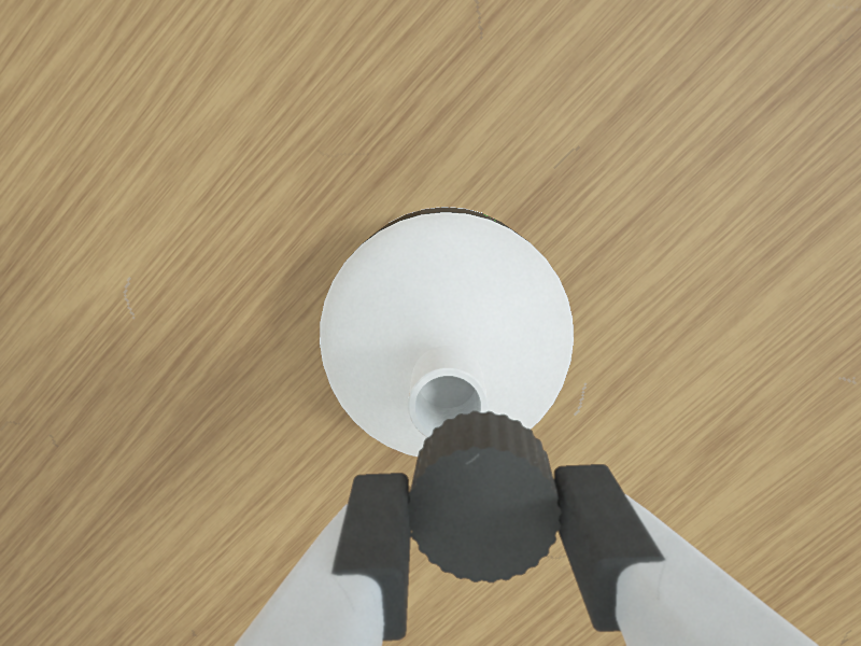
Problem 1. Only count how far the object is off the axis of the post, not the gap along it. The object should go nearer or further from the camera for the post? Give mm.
Nearer, 4 mm.
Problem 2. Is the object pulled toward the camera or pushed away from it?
pushed
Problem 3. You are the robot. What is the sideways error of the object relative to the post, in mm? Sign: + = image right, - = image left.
+5 mm
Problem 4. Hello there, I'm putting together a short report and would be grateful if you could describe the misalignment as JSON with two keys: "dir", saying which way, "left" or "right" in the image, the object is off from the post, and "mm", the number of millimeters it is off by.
{"dir": "right", "mm": 5}
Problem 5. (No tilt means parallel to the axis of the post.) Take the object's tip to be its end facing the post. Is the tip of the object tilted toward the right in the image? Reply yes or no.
yes
